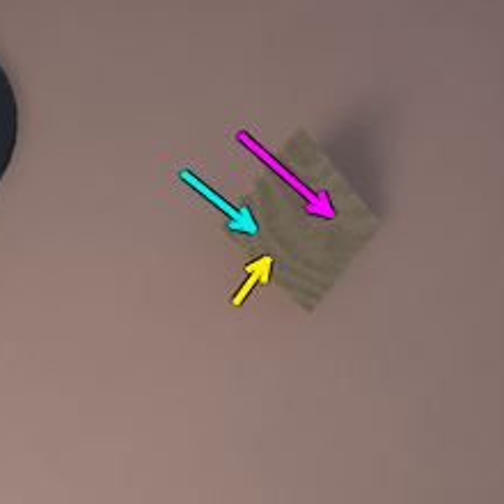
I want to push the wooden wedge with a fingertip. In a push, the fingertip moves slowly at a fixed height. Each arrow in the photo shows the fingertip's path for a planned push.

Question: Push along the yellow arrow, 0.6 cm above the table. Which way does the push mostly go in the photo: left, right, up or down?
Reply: up

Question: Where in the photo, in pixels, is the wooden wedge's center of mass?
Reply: [291, 218]

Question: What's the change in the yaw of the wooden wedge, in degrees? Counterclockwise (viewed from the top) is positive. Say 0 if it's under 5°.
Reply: 0
